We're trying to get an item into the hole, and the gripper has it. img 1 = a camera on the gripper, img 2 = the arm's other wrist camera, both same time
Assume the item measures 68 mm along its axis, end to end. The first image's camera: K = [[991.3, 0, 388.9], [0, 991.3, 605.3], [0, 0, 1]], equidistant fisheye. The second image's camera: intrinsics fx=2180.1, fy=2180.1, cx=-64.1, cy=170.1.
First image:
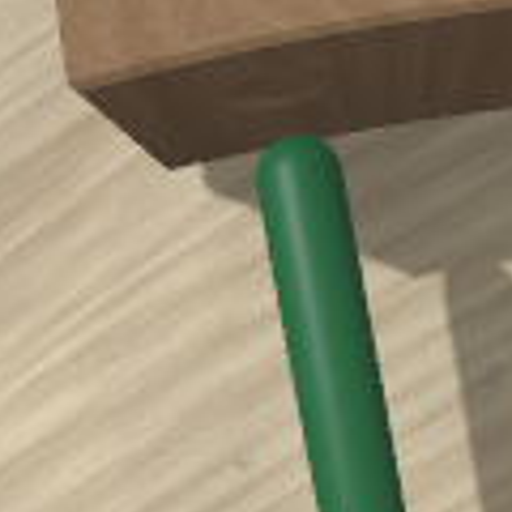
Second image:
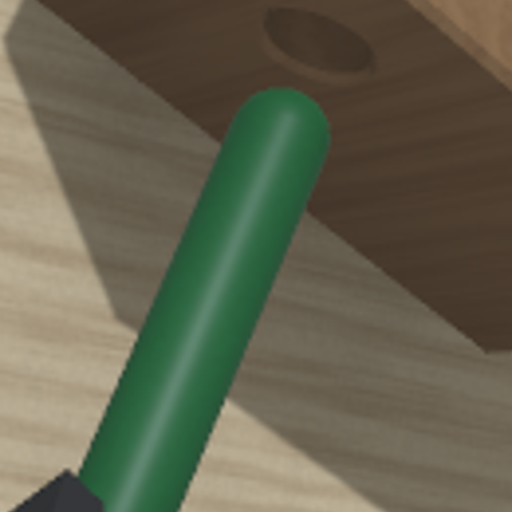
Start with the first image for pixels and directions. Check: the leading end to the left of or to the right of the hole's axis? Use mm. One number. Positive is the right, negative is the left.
0.3
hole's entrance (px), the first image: (279, 90)
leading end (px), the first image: (291, 137)
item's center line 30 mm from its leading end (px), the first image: (353, 468)
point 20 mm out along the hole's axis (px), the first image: (319, 306)
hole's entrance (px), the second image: (314, 47)
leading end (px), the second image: (296, 97)
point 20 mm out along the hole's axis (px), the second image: (221, 264)
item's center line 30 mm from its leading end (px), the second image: (151, 438)
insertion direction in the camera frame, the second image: [0.41, -0.83, 0.38]
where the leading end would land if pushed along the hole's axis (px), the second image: (317, 49)
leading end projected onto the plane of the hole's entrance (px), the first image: (283, 89)
